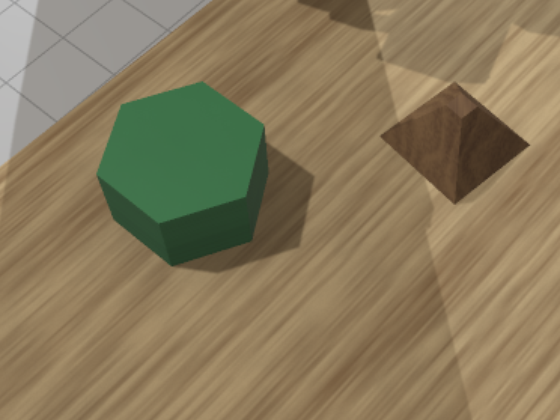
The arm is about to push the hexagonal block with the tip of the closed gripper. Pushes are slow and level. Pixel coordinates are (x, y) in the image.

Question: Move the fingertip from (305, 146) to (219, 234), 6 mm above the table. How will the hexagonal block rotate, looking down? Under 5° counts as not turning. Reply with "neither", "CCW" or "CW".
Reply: CW
